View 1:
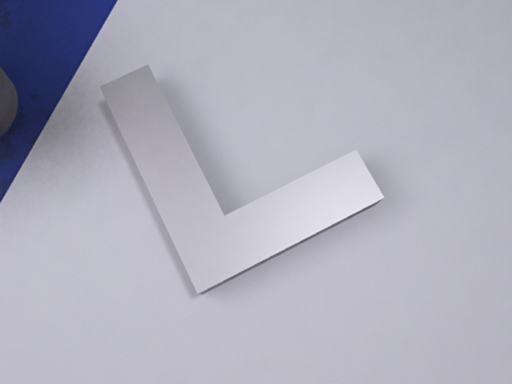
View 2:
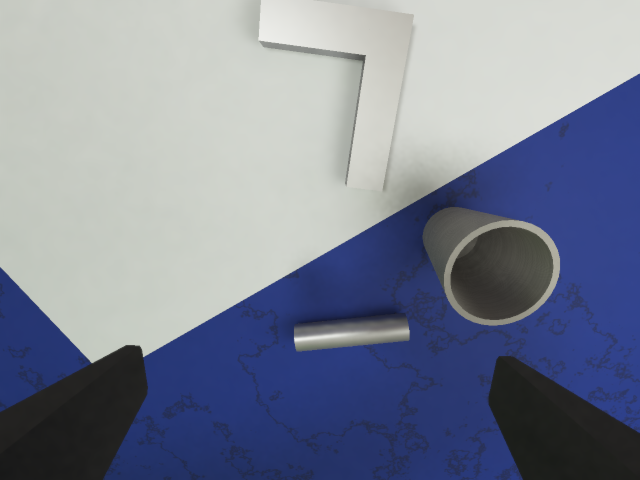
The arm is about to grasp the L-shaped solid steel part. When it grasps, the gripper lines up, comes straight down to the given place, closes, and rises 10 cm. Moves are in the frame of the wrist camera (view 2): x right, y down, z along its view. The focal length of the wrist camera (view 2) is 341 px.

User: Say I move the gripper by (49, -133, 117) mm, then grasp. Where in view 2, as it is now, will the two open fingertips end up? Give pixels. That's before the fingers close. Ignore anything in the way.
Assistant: (313, 94) and (476, 98)

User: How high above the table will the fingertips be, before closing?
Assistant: 9 mm

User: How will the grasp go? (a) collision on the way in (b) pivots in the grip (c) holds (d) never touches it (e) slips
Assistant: c
